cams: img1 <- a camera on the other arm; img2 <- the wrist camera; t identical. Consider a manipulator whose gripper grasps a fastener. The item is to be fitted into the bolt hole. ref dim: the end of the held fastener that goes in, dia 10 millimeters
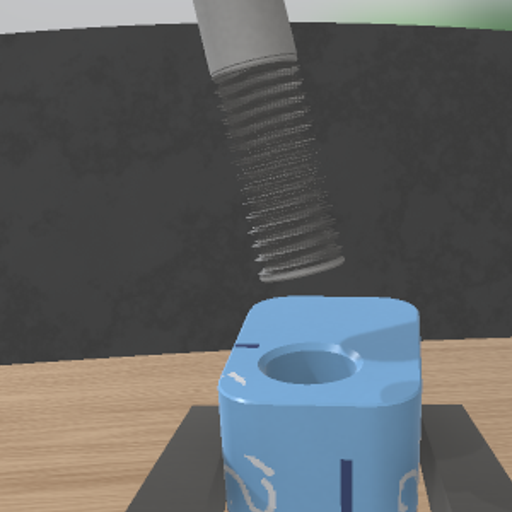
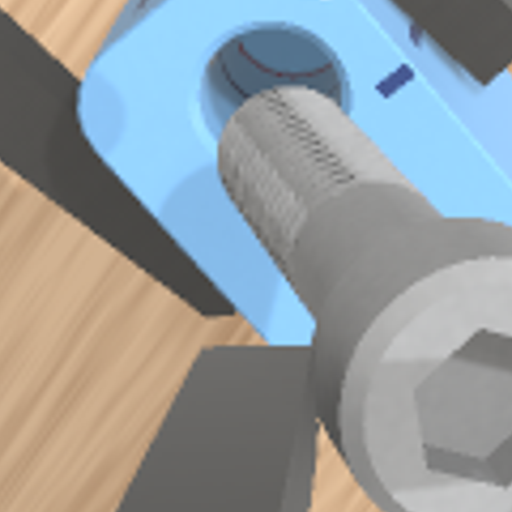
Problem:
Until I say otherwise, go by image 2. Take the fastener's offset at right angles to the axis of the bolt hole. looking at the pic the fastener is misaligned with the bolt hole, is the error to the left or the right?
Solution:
to the right
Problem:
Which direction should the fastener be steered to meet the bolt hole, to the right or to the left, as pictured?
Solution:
It should be steered to the left.
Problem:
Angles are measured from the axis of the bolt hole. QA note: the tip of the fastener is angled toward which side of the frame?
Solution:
Left
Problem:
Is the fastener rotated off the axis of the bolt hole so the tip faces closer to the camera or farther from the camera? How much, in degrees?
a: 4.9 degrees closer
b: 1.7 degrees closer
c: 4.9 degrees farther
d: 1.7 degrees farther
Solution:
c
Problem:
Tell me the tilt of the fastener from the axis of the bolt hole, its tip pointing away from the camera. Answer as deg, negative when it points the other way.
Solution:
4.9
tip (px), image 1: [303, 271]
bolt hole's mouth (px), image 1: [310, 362]
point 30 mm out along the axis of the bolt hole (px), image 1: [305, 96]
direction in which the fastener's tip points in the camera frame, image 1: [0.22, 0.93, 0.29]
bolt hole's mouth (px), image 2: [269, 100]
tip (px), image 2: [284, 153]
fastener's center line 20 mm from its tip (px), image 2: [356, 242]
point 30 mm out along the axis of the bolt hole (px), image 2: [232, 233]
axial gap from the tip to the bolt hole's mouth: 10 mm
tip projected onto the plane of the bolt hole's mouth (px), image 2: [294, 112]
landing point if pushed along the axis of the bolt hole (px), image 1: [305, 355]
